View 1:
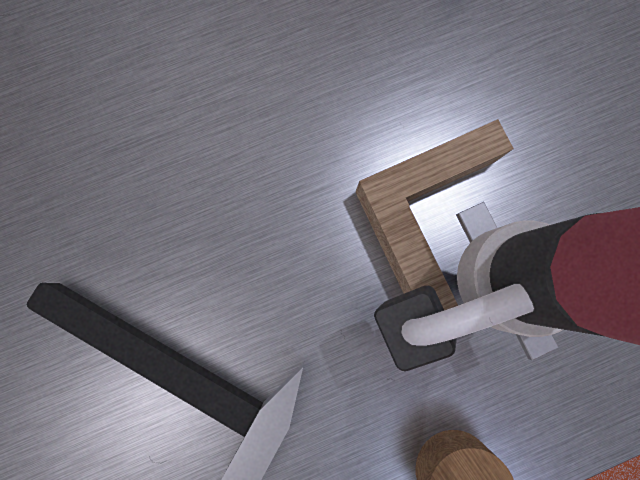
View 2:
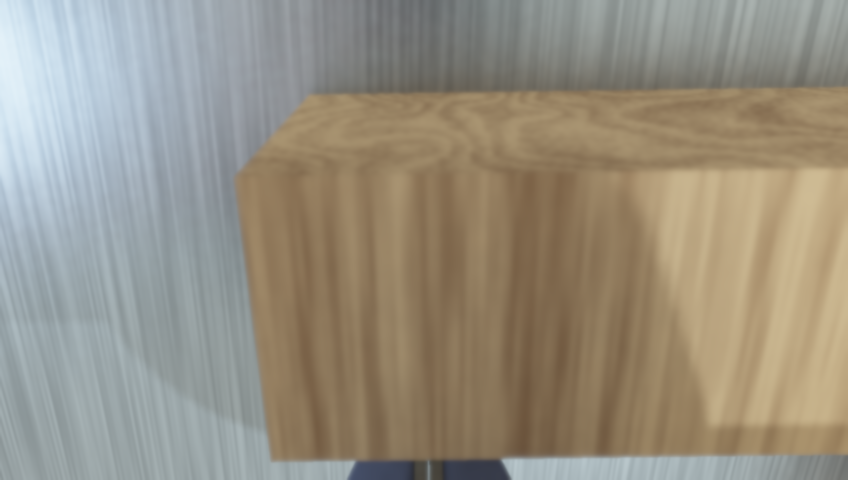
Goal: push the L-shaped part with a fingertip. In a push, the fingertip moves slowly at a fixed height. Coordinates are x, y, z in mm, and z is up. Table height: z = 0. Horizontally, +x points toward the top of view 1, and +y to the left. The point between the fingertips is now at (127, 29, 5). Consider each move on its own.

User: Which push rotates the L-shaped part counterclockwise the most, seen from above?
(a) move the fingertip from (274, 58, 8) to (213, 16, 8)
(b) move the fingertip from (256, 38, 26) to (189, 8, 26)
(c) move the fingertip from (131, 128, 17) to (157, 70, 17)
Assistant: (c)

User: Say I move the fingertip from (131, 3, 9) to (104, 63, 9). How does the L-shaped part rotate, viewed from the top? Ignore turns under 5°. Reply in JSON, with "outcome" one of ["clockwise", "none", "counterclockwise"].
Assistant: {"outcome": "clockwise"}

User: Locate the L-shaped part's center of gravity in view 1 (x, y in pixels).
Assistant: (422, 210)
